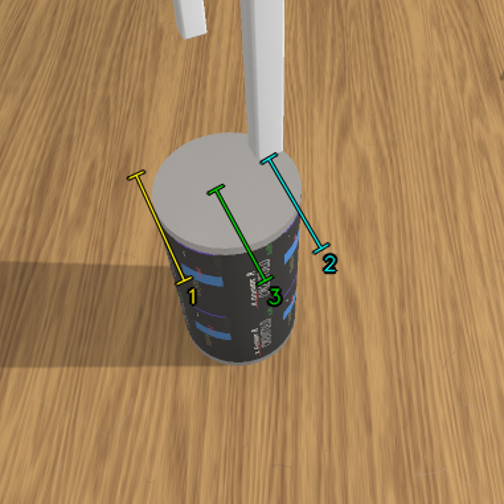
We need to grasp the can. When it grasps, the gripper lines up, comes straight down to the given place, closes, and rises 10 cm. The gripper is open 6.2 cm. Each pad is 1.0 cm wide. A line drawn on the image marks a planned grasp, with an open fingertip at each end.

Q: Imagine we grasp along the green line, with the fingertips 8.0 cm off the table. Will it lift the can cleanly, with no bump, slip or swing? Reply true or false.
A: false
